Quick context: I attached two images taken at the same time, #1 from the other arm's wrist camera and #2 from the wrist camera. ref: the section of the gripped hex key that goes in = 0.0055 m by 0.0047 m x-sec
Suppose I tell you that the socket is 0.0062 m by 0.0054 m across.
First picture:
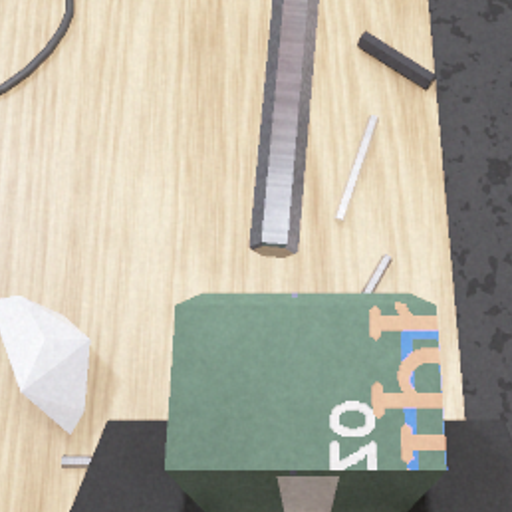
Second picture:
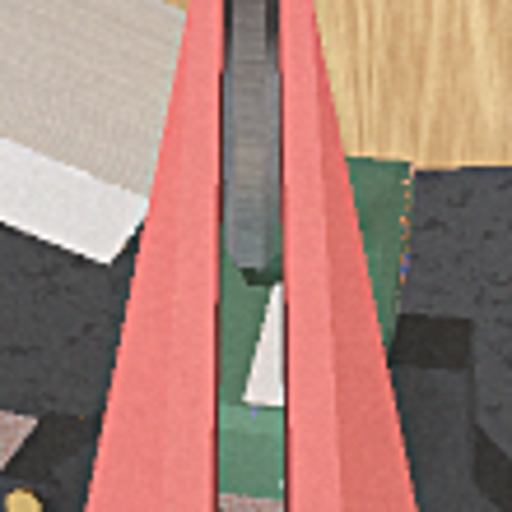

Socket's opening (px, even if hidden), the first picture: (272, 364)
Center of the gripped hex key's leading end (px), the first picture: (273, 252)
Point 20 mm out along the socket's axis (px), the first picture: (274, 208)
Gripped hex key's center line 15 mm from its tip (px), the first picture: (284, 124)
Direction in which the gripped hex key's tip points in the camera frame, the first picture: [-0.08, 0.98, -0.17]
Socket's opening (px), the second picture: (265, 269)
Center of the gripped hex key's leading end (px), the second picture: (251, 251)
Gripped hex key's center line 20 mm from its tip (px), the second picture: (251, 149)
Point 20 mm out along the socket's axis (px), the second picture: (258, 151)
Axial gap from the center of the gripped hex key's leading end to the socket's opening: 10.8 mm
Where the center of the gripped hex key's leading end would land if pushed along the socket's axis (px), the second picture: (255, 311)
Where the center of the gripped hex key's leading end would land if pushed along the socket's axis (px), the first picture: (271, 344)

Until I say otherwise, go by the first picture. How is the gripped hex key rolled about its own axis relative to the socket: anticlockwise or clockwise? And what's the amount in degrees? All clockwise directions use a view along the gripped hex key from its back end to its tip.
4 degrees anticlockwise

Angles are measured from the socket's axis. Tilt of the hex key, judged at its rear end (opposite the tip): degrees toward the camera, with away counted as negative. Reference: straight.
11°

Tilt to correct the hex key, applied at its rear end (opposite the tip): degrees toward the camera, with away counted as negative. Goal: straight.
-11°

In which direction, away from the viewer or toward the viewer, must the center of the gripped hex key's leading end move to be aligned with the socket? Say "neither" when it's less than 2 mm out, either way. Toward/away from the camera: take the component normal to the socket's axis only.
Away

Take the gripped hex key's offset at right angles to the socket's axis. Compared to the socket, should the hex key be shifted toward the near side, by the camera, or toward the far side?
Toward the far side, 6.6 mm.
